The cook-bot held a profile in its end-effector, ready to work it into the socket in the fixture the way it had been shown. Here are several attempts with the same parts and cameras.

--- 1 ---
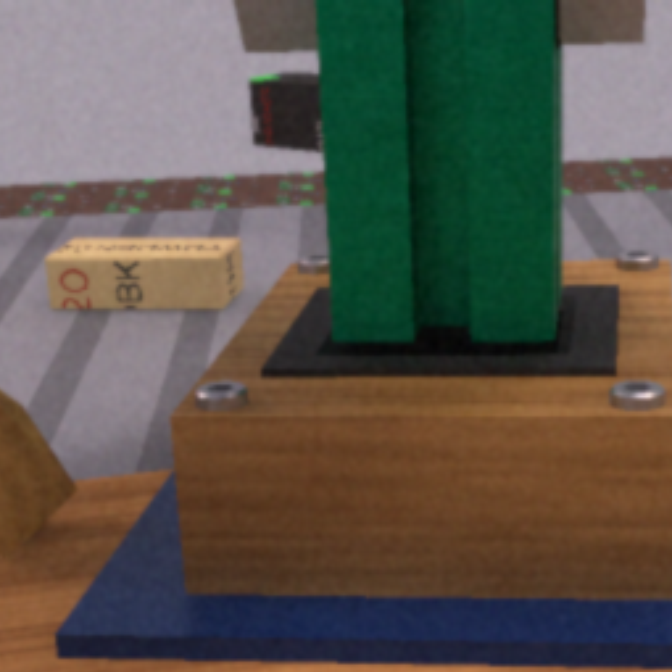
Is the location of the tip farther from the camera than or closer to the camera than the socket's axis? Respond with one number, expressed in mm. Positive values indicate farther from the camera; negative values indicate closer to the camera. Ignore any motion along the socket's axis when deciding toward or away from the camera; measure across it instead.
0.0
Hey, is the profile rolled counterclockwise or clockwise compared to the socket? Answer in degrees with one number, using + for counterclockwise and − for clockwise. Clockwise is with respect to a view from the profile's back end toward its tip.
0
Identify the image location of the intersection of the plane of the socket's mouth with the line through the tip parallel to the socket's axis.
(452, 323)

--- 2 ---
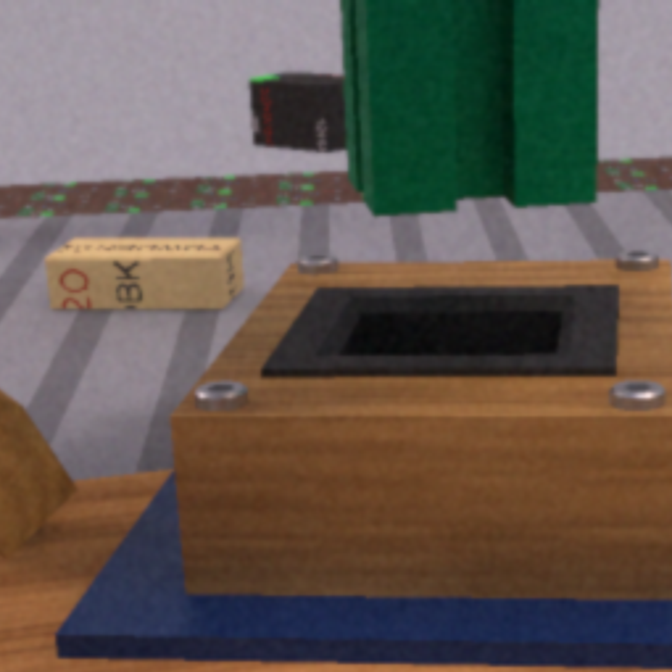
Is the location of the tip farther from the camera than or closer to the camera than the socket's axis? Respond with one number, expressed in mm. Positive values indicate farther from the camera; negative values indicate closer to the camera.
1.9
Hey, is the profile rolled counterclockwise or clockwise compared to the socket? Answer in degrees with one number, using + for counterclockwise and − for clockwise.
15
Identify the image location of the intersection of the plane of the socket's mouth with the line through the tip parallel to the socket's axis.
(469, 319)

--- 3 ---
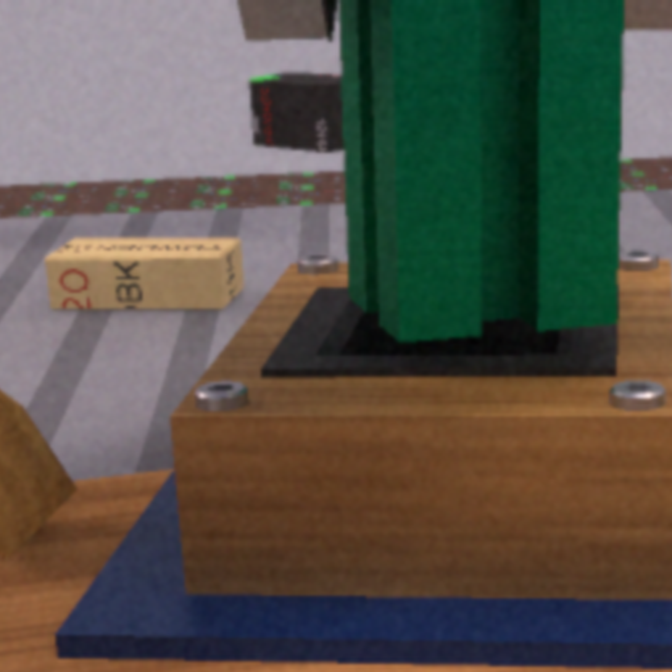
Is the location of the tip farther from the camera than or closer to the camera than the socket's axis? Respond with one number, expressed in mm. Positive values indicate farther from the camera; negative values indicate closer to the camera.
-6.1
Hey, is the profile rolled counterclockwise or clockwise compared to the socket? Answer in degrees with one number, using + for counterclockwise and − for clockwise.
21
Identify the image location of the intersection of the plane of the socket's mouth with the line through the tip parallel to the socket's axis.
(478, 333)

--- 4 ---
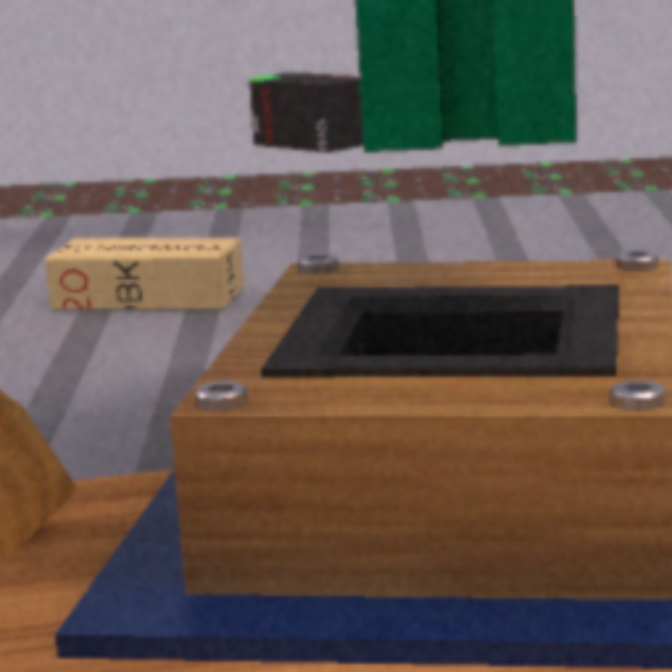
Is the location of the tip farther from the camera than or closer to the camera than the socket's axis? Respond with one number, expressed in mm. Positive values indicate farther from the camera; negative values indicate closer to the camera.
20.5
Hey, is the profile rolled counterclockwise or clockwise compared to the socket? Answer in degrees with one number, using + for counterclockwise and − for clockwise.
3
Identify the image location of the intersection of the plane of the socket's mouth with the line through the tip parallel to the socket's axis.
(476, 290)

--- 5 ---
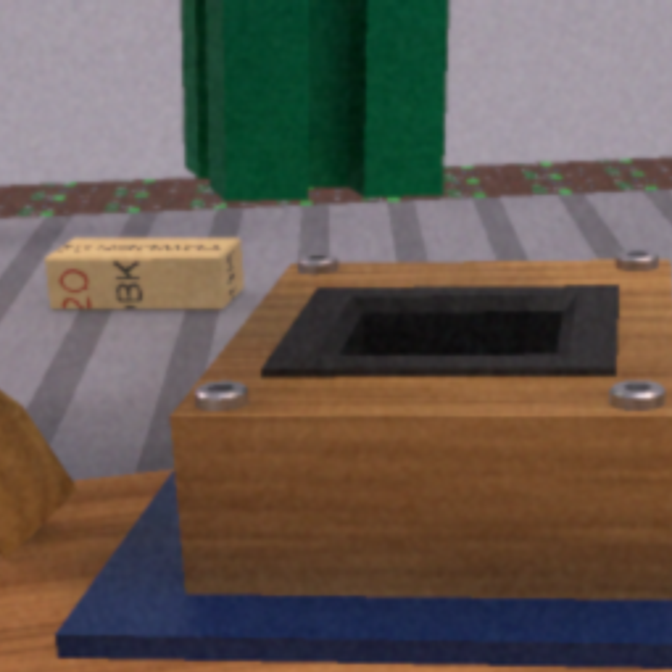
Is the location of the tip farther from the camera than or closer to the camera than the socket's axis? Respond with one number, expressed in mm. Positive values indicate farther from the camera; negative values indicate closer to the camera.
4.2
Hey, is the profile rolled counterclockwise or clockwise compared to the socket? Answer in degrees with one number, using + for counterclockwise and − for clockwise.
23
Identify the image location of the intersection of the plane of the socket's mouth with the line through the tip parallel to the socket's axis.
(317, 321)

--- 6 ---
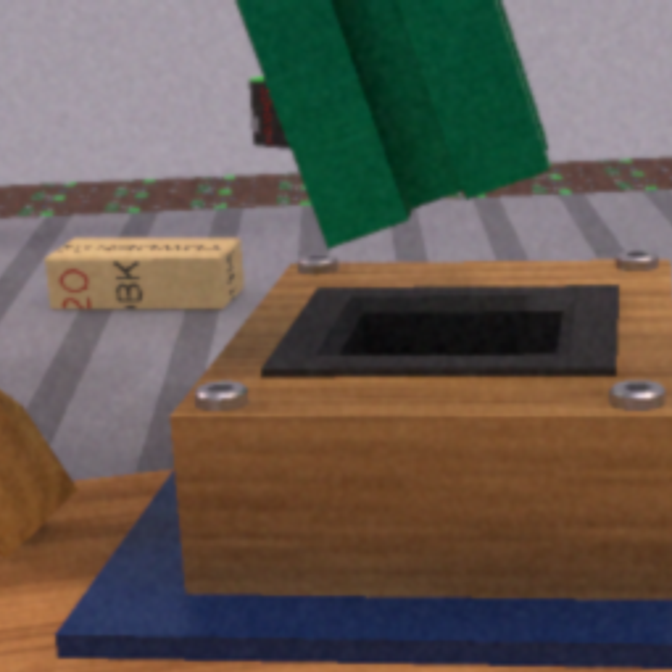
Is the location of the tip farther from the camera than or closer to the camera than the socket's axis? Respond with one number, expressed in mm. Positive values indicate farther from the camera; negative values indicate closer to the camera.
-7.1
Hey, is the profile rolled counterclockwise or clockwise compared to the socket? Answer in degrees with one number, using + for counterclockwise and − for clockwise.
3
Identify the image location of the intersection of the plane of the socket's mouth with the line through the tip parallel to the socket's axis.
(446, 336)

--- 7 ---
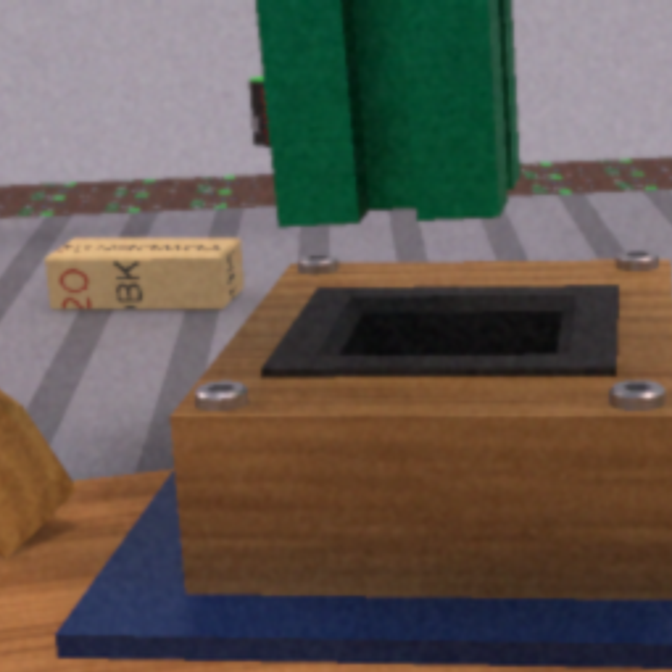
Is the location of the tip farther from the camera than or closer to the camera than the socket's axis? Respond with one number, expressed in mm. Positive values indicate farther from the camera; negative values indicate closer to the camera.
2.8
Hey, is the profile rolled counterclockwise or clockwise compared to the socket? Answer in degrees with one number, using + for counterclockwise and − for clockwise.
-2
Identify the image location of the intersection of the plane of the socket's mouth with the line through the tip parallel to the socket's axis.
(408, 320)

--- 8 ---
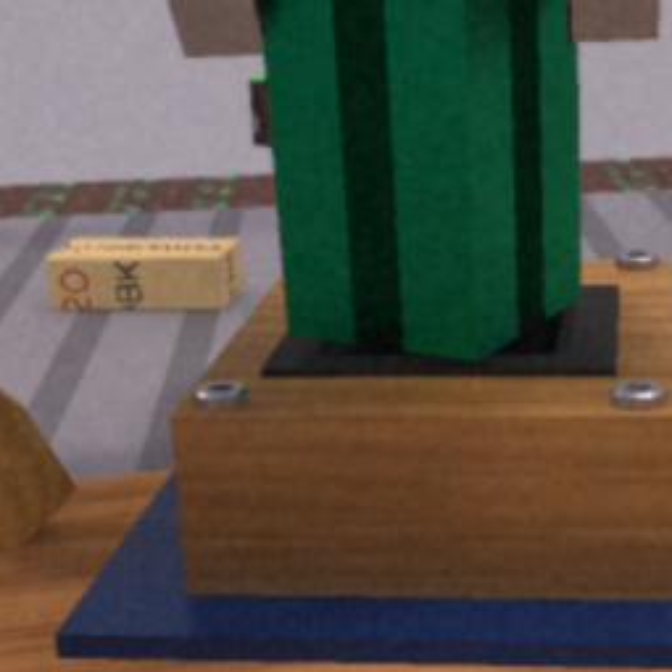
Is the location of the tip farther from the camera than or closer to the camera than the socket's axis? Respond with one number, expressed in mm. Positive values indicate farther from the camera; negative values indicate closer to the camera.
-5.2
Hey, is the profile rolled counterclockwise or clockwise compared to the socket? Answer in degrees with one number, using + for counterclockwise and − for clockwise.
-25
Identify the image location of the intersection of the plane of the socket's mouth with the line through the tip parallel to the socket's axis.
(437, 333)
